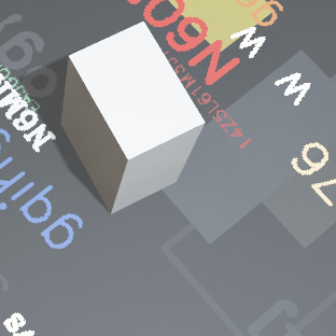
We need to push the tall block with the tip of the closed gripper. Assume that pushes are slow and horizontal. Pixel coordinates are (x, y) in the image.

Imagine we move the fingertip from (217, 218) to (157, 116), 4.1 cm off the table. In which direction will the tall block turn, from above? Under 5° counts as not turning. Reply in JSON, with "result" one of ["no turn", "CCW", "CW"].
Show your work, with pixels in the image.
In the image, it goes mostly up.
The center of mass is at (126, 123).
The push's line passes right of the center of mass.
Pushing up, right of the center of mass, turns it counterclockwise.
Answer: {"result": "CCW"}
